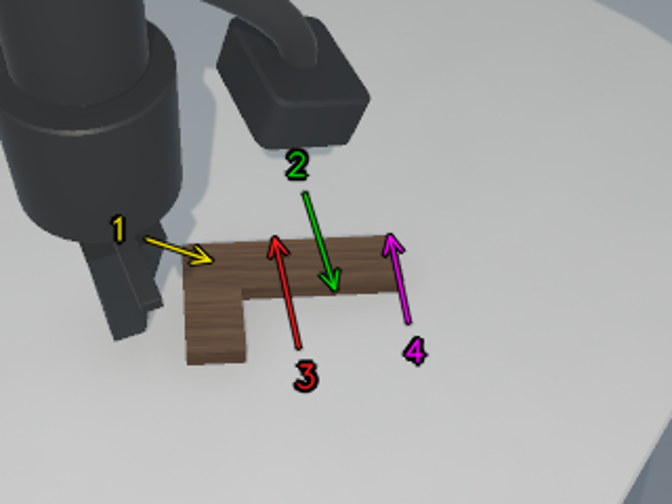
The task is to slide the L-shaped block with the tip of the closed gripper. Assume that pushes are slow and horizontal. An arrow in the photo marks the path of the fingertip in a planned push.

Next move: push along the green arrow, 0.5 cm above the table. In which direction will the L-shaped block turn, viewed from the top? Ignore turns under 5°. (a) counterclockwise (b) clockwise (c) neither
b
